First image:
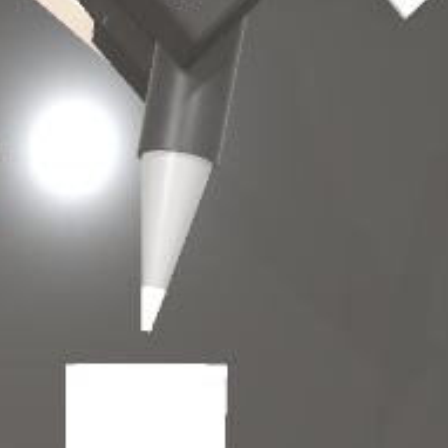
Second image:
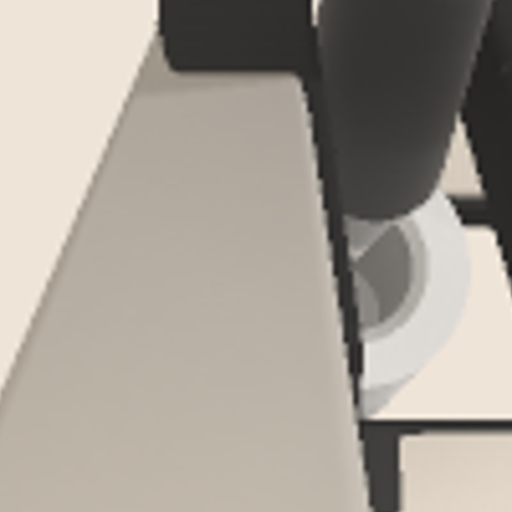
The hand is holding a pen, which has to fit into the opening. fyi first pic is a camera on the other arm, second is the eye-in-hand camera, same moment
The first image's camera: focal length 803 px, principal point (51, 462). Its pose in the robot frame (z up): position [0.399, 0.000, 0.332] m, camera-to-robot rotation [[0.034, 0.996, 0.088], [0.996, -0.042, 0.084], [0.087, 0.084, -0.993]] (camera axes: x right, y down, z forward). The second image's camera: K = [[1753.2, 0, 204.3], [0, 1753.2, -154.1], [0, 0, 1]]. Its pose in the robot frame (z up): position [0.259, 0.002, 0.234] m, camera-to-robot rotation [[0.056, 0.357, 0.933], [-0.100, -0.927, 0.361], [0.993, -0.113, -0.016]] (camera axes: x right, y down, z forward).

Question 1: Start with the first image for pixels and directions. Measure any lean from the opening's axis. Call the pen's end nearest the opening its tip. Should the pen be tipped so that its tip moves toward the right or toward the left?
Its tip should move toward the right.
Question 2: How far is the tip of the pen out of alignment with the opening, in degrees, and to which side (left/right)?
9.4 degrees, left
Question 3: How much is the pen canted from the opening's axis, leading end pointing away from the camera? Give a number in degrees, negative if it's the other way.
-1.3
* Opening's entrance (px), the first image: (145, 365)
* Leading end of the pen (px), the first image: (146, 330)
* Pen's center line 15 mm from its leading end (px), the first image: (170, 198)
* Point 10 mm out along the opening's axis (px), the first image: (147, 277)
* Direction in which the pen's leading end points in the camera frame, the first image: [-0.17, 0.98, 0.14]
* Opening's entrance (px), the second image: (348, 262)
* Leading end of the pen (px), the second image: (353, 253)
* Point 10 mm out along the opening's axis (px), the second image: (359, 239)
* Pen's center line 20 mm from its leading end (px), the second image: (374, 149)
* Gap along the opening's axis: 3.9 mm
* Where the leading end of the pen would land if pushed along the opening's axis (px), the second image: (349, 262)
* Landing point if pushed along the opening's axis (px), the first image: (145, 365)
